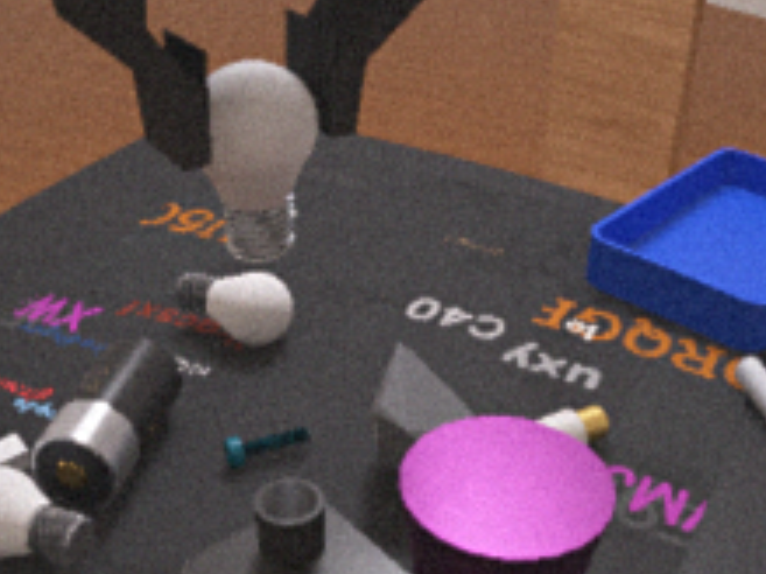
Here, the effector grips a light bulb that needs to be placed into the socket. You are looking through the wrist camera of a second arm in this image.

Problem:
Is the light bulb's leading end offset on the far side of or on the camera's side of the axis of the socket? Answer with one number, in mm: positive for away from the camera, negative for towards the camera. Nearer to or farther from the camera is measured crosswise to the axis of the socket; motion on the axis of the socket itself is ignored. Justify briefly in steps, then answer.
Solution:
Lower end at (260, 244), socket at (289, 500)
Gap along the axis ≈ 89.0 mm
Pushed straight in, it lands at (278, 505)
Its miss has a component of 3.5 px towards the camera
Scale that way ≈ 2.17 px/mm
Offset = 3.5 / 2.17 = 1.6 mm
=> -1.6
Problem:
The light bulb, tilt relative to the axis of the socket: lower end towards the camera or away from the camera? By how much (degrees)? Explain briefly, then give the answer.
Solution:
If it were straight, the light bulb would be seen about 63° from end-on
It's seen about 51° from end-on
Its back end leans 63 - 51 = 12° towards the camera, so its lower end points away from the camera
=> away, 12°
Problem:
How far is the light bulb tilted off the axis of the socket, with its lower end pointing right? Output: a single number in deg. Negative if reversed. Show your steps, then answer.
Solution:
Lower end at (260, 244)
50 mm back along its center line: (247, 73)
If it were straight, that would be at (250, 55)
The difference has a component of 3.3 px left
At about 4.53 px/mm, that's 3.3 / 4.53 = 0.7 mm
Its back end leans asin(0.7 / 50) = 1° that way, so its lower end points right
=> 1
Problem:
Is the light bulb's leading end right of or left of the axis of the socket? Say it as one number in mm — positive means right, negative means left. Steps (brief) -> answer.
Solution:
Lower end at (260, 244), socket at (289, 500)
Gap along the axis ≈ 89.0 mm
Pushed straight in, it lands at (278, 505)
Its miss has a component of 11.1 px left
Scale that way ≈ 3.27 px/mm
Offset = 11.1 / 3.27 = 3.4 mm
=> -3.4
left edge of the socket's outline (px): (260, 502)
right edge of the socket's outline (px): (318, 498)
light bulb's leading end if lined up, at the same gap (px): (273, 240)
